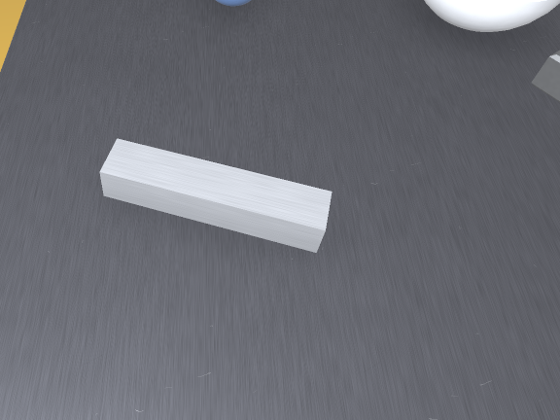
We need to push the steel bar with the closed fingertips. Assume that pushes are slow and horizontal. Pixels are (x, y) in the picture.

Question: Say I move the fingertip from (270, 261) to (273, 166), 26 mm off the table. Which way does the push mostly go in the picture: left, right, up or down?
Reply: up

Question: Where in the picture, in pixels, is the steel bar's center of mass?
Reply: (213, 193)

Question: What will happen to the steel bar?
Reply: It slides, and turns counterclockwise by about 35° (seen from above).
